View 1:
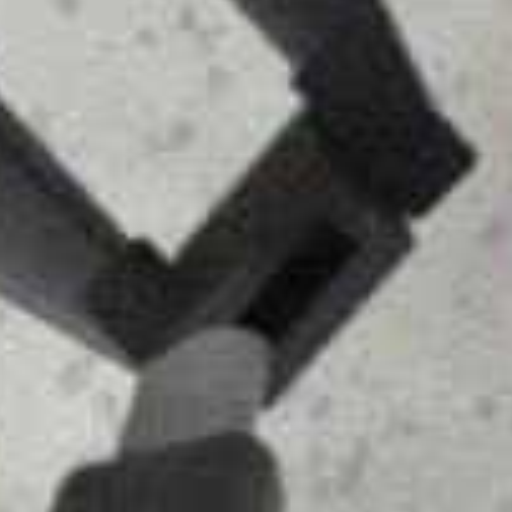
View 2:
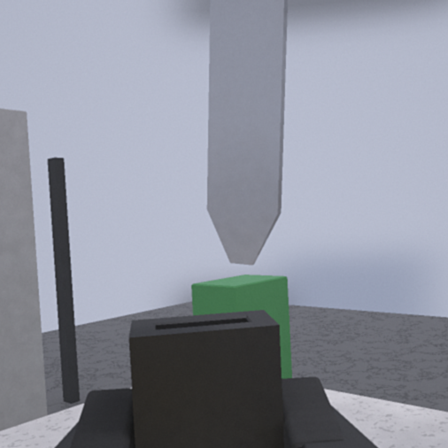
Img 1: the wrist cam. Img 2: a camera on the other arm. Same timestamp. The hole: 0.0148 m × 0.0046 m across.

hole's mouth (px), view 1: [292, 291]
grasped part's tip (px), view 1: [212, 333]
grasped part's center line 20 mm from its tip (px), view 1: [194, 406]
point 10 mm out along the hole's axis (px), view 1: [296, 322]
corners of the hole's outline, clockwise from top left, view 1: [324, 218], [360, 249], [261, 361], [225, 332]
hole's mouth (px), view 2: [202, 322]
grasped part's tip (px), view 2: [242, 263]
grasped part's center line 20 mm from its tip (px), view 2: [245, 129]
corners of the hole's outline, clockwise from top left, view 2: [155, 323], [245, 315], [250, 321], [155, 329]
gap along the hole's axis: 9.6 mm
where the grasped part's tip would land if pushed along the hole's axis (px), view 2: [244, 326]
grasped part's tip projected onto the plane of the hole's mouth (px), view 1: [211, 303]
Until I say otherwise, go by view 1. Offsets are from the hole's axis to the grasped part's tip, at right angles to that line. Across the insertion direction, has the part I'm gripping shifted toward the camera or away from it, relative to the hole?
It has shifted away from the camera.
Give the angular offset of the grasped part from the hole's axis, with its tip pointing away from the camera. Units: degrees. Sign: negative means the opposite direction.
0.0
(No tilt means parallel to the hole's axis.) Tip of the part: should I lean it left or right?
Left.
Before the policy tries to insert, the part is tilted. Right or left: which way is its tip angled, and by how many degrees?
Right, 4.9 degrees
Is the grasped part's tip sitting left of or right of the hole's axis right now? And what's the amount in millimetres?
7.9 mm left
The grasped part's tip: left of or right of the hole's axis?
left
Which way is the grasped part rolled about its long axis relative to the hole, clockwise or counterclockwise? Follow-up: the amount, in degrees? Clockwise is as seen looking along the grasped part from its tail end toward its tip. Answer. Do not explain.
34.3° clockwise
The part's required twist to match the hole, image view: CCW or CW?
CCW
